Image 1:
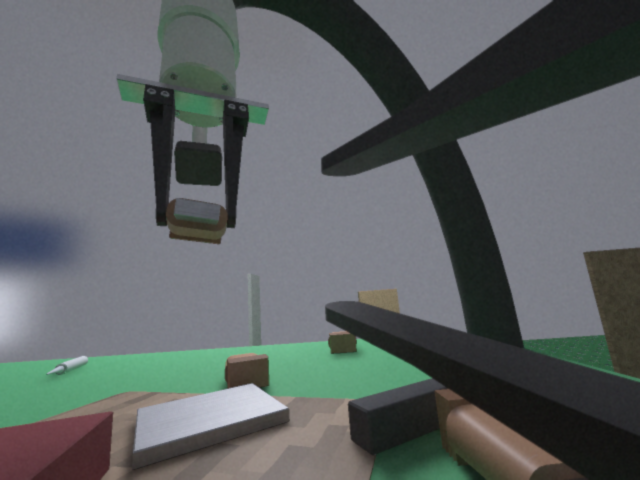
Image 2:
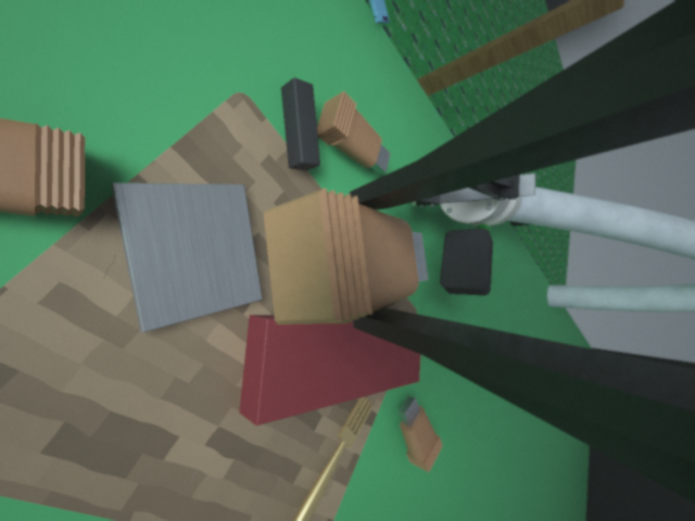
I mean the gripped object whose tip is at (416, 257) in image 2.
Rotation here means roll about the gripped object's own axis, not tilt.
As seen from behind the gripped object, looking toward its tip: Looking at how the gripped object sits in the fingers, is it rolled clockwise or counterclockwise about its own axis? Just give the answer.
counterclockwise
